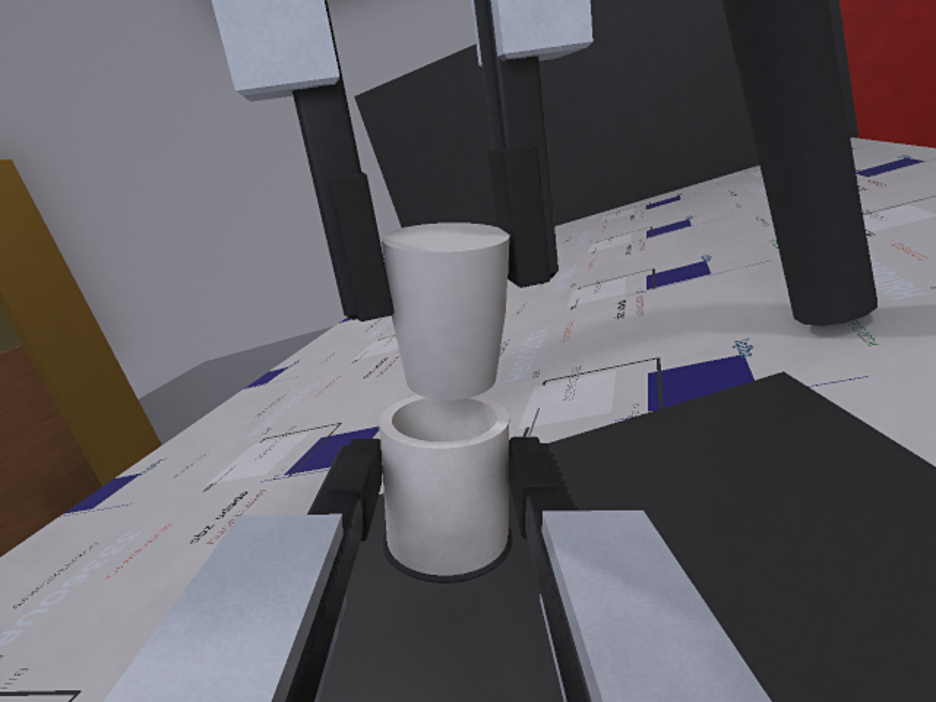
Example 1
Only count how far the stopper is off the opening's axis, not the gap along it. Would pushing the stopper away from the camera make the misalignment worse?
No
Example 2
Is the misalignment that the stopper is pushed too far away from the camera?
No
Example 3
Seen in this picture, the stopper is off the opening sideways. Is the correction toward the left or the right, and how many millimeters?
Toward the left, 2.2 mm
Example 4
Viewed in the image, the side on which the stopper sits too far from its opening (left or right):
Right
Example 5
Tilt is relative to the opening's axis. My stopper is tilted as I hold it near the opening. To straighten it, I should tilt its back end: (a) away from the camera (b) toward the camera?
a
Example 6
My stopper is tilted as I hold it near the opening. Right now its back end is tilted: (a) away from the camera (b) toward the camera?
b
